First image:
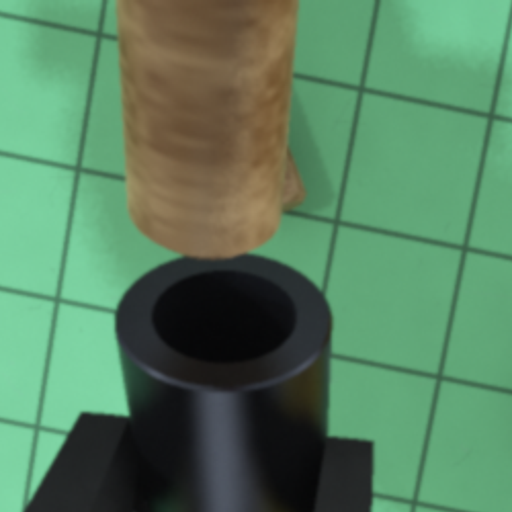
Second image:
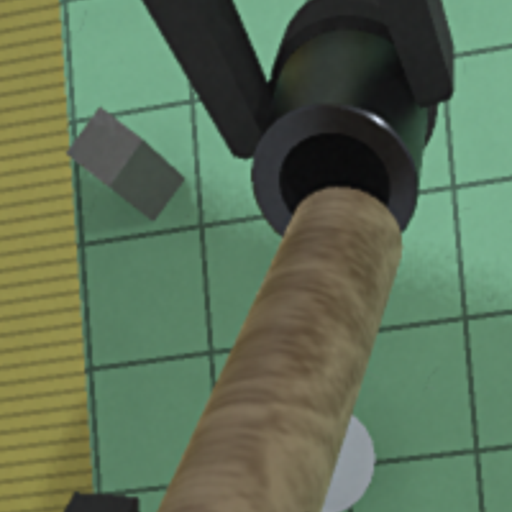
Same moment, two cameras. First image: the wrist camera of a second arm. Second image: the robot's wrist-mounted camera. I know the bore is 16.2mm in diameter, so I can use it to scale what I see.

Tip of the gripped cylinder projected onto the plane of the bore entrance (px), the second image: [355, 200]
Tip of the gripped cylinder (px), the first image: [205, 222]
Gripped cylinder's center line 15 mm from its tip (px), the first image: [207, 97]
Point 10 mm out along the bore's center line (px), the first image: [220, 241]
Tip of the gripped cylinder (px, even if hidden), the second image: [348, 234]
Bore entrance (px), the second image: [334, 186]
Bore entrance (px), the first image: [225, 314]
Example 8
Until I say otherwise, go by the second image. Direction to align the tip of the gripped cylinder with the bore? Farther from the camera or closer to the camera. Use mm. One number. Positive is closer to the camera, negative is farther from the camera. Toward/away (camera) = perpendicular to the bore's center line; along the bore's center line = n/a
1.3
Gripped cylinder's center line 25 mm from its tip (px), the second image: [312, 329]
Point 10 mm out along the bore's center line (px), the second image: [327, 220]
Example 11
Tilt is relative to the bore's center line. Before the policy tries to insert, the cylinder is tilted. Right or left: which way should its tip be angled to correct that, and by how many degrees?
Left, 5 degrees
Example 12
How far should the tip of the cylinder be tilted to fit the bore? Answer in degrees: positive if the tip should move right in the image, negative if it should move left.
-5°
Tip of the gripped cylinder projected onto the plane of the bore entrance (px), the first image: [210, 297]
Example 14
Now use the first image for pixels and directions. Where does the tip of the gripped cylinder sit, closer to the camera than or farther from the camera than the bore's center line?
Farther
